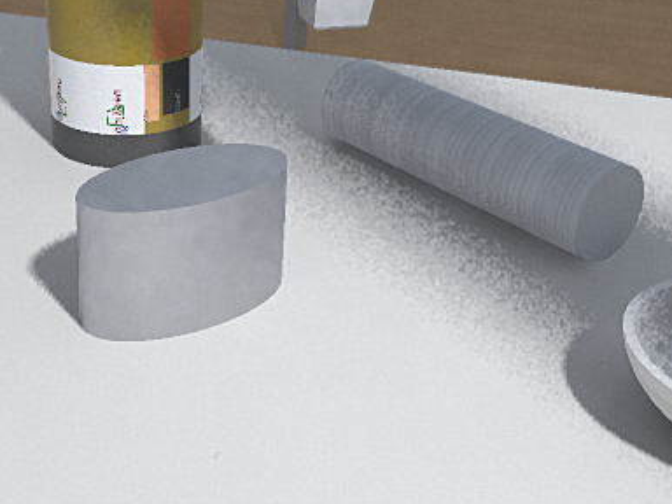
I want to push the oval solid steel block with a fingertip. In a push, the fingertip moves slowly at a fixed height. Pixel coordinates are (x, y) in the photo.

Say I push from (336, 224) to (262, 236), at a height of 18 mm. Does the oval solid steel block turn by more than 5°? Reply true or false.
false
